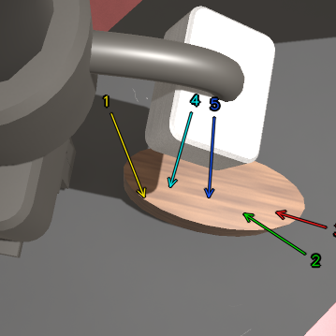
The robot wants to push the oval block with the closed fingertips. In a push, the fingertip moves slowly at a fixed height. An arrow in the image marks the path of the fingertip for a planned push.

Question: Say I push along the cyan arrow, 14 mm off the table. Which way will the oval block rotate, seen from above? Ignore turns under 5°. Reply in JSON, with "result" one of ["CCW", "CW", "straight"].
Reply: {"result": "CCW"}
